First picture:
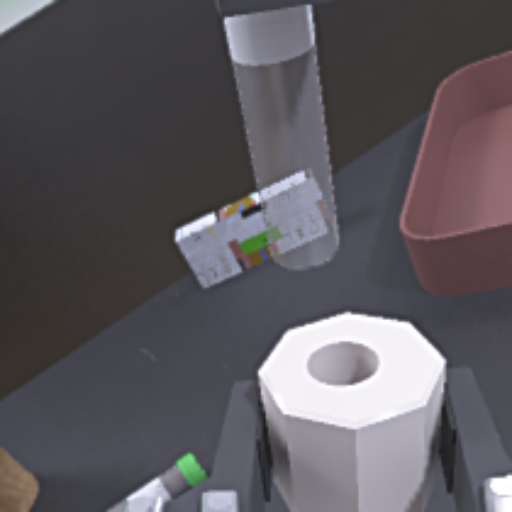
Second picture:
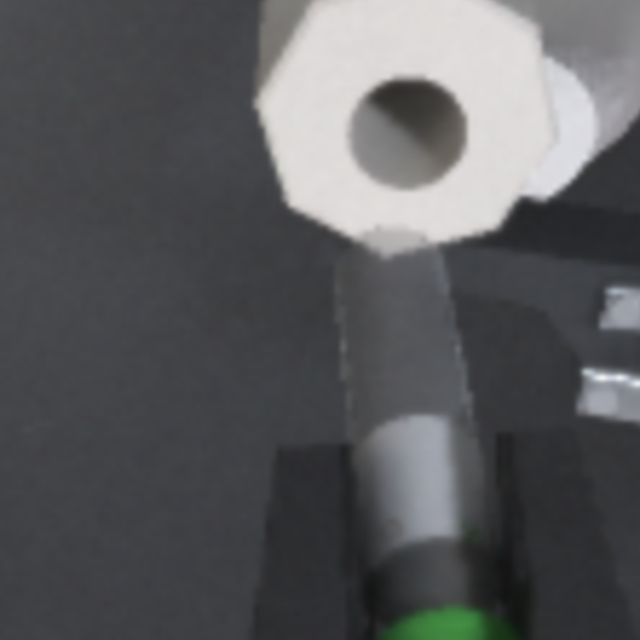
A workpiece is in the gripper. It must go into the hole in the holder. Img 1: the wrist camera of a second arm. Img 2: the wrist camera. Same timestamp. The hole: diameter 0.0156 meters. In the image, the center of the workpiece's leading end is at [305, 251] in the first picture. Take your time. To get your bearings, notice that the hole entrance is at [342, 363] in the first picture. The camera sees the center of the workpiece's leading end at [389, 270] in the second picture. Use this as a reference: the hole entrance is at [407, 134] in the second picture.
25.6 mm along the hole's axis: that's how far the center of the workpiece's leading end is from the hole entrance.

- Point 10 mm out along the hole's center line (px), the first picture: [340, 323]
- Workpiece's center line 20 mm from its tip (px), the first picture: [289, 153]
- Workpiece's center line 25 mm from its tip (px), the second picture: [406, 395]
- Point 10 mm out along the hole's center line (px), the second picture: [410, 168]
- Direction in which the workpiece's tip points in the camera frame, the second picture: [-0.05, -0.67, 0.74]
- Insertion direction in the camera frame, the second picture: [0.00, -0.62, 0.78]
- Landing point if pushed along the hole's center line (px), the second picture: [383, 175]
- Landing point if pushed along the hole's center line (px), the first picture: [314, 358]

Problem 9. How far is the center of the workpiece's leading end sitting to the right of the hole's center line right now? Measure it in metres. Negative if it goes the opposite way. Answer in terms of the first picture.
-0.0059

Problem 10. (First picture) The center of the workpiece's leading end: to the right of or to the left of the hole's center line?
Left

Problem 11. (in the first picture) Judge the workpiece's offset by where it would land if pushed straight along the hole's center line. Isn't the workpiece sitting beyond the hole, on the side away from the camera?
Yes

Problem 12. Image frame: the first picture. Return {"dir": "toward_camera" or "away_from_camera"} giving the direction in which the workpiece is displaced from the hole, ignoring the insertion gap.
{"dir": "away_from_camera"}

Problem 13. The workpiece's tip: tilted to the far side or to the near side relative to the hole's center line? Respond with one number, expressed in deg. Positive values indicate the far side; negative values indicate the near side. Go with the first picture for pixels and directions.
3

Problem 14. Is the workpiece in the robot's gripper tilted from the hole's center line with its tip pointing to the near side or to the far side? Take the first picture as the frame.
Far side
